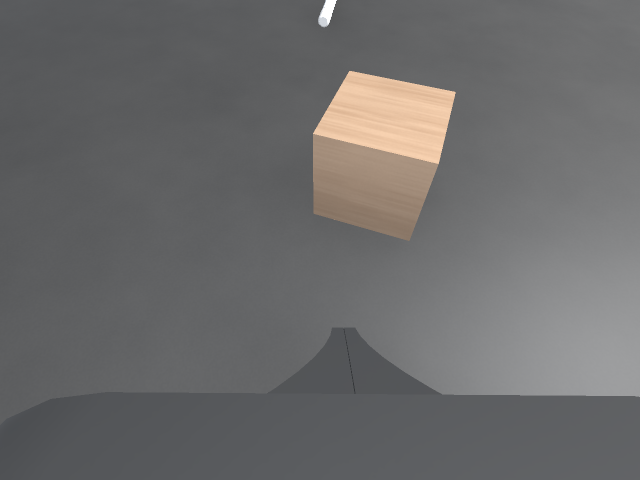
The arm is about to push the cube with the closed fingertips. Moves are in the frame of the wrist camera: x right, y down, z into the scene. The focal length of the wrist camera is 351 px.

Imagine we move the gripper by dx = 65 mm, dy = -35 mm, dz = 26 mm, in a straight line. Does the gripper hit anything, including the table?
No.

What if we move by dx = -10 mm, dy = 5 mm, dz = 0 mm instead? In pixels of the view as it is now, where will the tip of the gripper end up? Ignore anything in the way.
(310, 355)
